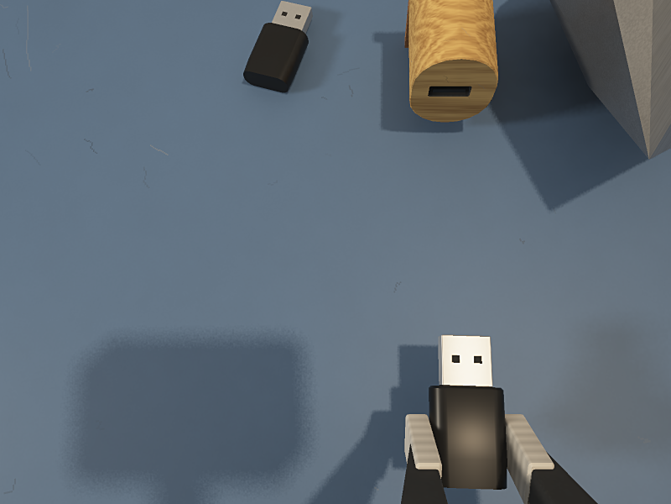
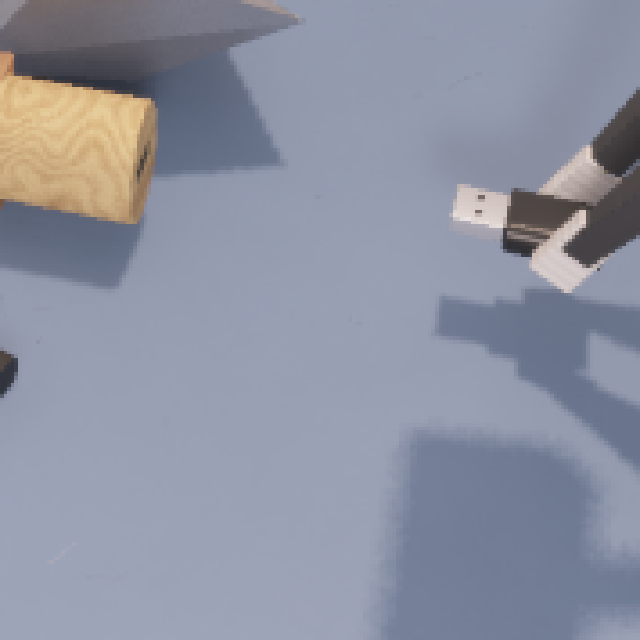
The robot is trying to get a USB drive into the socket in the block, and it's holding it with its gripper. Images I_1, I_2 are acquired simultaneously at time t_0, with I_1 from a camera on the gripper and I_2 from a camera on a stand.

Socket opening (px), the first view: (449, 91)
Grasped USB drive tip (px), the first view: (463, 336)
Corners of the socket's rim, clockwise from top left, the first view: (429, 86), (472, 86), (468, 96), (427, 96)
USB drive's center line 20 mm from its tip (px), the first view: (466, 421)
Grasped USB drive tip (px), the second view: (453, 207)
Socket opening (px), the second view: (143, 161)
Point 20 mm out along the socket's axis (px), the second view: (225, 177)
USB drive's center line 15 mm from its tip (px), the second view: (520, 222)
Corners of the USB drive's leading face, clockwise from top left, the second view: (458, 183), (455, 199), (449, 231), (451, 216)
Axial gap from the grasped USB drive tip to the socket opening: 72.7 mm
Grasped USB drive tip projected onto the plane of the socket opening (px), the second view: (144, 150)
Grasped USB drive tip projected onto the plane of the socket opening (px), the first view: (454, 85)
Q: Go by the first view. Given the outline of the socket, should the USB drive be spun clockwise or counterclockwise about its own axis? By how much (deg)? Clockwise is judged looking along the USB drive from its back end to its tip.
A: Counterclockwise, 3°
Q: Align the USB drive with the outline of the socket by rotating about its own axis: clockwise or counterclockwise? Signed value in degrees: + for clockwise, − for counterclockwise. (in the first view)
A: -3
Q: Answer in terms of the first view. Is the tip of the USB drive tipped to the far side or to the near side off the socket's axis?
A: Near side
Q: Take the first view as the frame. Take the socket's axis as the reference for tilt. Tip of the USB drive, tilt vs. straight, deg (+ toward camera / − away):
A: 2°
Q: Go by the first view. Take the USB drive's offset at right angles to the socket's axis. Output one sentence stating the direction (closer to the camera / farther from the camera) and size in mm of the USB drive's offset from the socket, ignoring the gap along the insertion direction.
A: The USB drive is 2.6 mm closer to the camera.
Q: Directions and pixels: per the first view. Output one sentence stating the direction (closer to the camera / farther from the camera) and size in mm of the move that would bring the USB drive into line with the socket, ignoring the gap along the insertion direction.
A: Move it 2.6 mm farther from the camera.
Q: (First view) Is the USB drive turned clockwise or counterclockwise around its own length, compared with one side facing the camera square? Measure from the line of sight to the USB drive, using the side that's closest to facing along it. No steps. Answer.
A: Clockwise
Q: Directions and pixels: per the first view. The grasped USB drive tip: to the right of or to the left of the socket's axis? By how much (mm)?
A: Right, 1.4 mm
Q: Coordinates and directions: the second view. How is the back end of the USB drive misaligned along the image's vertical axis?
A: Tilted down
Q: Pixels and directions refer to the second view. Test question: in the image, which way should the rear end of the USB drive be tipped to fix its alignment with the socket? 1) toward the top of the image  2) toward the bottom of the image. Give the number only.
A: 1
